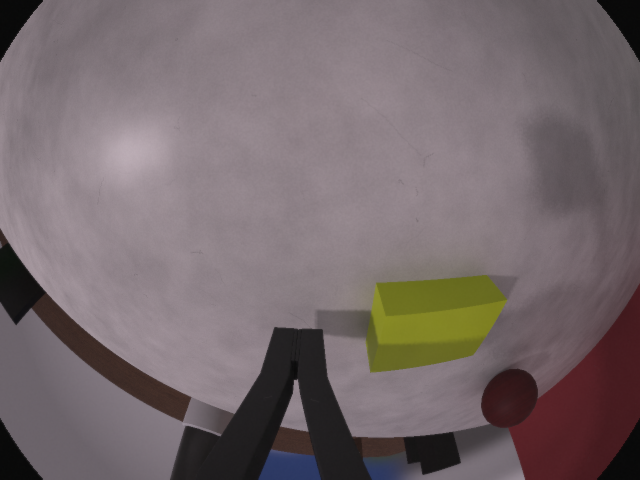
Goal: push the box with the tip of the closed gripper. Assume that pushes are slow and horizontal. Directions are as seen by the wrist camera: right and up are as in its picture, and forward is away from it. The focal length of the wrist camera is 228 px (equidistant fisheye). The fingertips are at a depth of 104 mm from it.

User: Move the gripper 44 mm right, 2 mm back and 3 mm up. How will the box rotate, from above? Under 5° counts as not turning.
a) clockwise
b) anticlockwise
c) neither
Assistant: c

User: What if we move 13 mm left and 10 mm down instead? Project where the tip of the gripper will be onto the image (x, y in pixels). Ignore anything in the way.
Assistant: (274, 356)

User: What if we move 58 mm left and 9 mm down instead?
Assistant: (195, 345)

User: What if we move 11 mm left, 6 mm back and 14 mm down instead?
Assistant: (277, 369)

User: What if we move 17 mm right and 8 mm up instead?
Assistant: (334, 325)

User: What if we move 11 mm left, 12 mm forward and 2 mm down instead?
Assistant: (281, 334)
